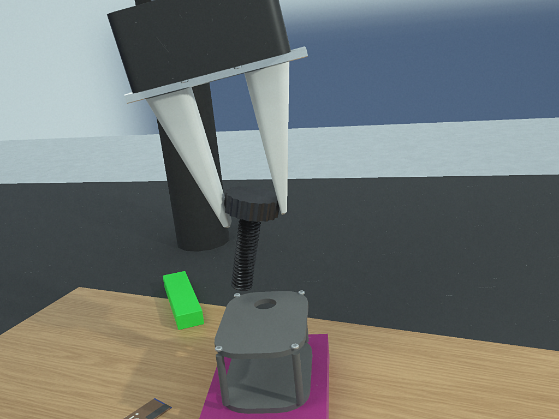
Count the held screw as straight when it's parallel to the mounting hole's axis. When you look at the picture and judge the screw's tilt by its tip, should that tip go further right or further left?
The tip should go further right.

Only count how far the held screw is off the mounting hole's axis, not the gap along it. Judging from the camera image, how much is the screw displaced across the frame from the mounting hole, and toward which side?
16 mm toward the left

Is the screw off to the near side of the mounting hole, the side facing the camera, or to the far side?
far

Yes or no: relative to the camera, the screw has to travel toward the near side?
Yes

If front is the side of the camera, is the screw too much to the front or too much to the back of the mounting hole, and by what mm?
Too much to the back, 7 mm.
